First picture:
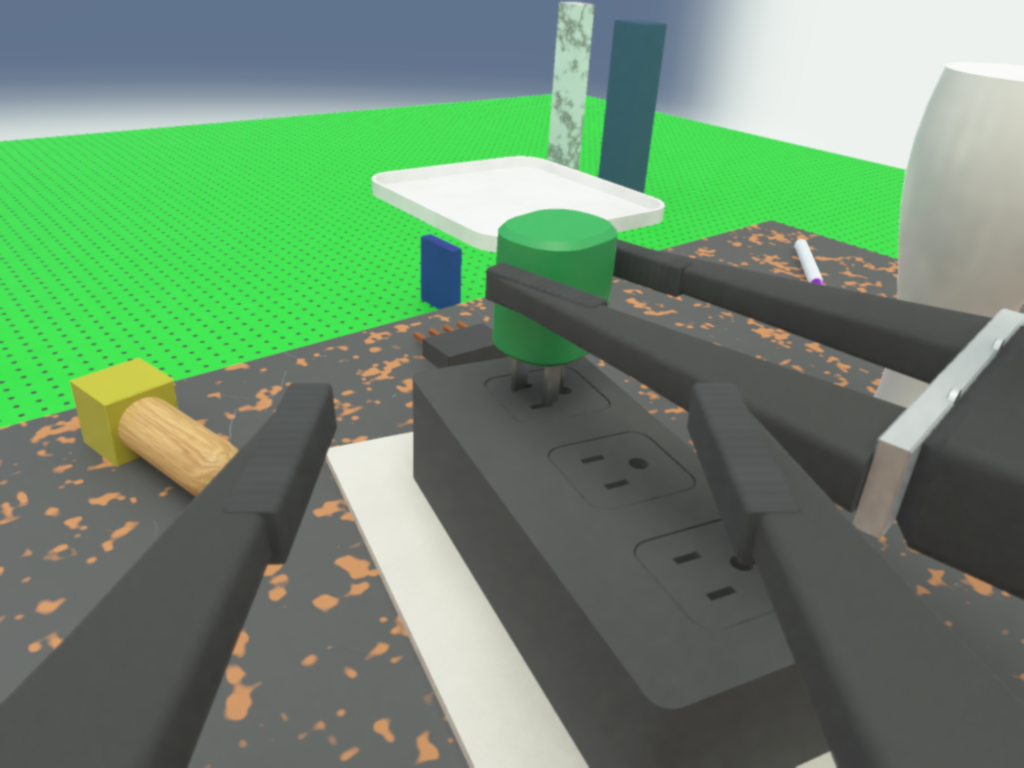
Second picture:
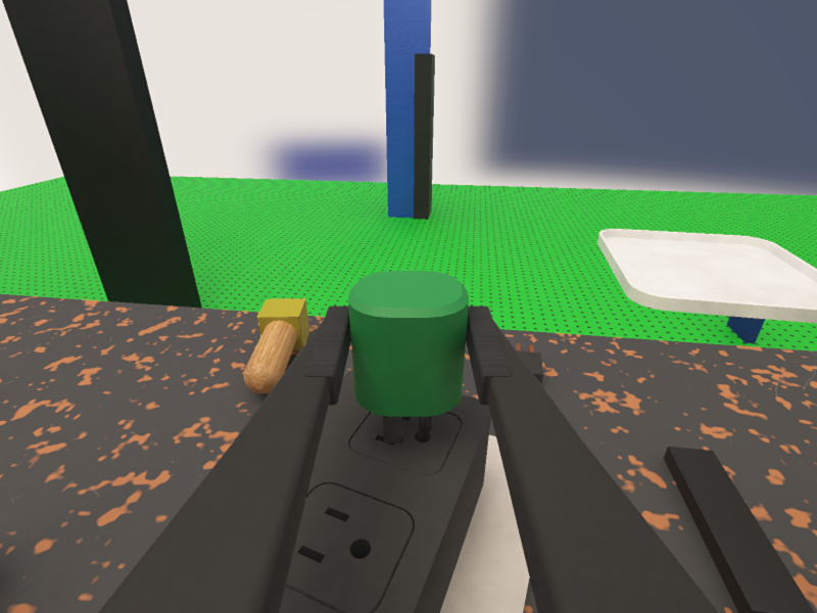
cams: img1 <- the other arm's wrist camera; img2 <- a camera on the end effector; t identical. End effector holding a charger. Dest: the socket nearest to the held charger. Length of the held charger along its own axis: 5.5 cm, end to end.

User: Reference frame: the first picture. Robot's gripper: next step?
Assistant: Twist the charger 23° clockwise, as seen from its top. Move the charger 0.7 mm right and 1.3 mm closer to the camera. Then slide it straight in.
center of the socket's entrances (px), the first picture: [546, 393]
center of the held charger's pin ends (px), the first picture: [544, 390]
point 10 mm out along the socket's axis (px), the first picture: [549, 365]
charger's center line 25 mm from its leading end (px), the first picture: [550, 319]
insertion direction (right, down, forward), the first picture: [-0.06, 0.88, 0.48]
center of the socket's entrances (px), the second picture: [406, 432]
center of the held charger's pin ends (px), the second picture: [408, 428]
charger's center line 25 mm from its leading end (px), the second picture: [408, 370]
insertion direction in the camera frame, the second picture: [0.00, 0.89, 0.46]
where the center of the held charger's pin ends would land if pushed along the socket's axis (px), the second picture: [408, 429]
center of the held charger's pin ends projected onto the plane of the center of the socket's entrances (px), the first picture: [544, 391]
